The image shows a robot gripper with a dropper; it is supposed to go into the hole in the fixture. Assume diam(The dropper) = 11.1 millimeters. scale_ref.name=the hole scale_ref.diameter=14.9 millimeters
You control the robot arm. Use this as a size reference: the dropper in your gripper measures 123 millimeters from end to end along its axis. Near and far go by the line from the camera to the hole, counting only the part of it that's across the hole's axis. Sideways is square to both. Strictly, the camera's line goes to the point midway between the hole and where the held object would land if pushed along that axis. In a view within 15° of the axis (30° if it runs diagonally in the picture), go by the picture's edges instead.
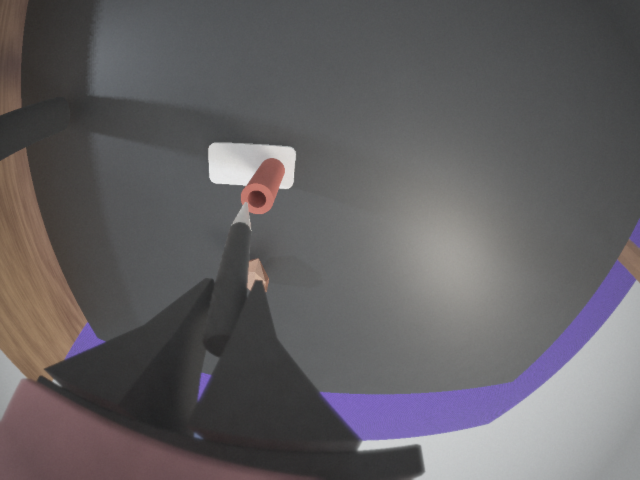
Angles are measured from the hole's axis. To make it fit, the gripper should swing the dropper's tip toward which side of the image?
Right

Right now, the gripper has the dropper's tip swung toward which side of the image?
Left

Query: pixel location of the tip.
(246, 203)

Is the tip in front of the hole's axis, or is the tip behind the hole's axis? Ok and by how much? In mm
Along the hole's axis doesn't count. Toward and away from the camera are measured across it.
in front, 9.6 mm

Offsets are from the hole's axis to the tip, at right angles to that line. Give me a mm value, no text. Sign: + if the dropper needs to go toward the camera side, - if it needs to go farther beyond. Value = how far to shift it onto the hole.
-9.6

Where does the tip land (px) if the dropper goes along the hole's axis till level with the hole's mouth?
(256, 186)

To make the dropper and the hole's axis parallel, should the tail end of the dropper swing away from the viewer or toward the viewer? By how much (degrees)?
away, 13.2°

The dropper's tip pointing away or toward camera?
away

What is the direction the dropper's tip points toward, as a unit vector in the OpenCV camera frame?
[-0.20, -0.41, 0.89]

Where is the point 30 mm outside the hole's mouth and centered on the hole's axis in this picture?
(247, 217)

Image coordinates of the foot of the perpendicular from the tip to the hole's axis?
(247, 218)

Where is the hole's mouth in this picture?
(256, 199)

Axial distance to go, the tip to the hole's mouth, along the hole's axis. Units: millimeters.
31.0 mm

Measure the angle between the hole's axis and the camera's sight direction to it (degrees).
27.6°
